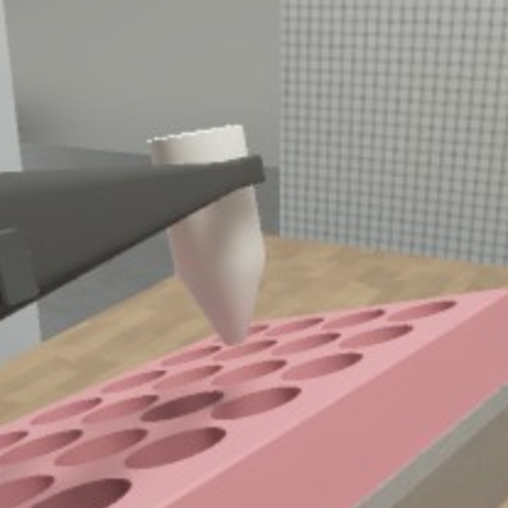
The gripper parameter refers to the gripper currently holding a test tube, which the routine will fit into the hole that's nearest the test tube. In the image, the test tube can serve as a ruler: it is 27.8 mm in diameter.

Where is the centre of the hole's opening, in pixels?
(256, 402)
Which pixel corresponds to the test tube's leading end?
(235, 342)
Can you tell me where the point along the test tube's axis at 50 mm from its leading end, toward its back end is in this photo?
(205, 183)
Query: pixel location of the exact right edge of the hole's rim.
(301, 389)
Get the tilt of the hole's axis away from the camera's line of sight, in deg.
76.5°
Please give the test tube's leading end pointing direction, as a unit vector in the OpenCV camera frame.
[0.16, 0.95, 0.26]
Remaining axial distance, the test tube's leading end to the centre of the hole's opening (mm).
20.8 mm
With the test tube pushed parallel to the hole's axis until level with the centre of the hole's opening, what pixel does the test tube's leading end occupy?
(253, 404)
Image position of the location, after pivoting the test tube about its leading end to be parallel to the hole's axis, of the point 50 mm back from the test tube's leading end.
(191, 186)
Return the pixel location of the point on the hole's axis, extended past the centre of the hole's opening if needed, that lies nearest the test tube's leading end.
(238, 340)
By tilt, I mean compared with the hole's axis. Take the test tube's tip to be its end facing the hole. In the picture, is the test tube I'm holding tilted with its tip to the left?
Yes
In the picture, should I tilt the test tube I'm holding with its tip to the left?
No
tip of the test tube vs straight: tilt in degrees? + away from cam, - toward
+6.6°
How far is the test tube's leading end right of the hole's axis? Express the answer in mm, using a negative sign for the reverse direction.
-1.1
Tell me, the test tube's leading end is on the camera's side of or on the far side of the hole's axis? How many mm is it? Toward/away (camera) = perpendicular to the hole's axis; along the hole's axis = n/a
Hard to tell from this view: somewhere between 9.0 mm to the camera's side and 5.0 mm to the far side. I'd look again from closer, or from another side.
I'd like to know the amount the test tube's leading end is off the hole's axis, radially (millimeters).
1.5 mm
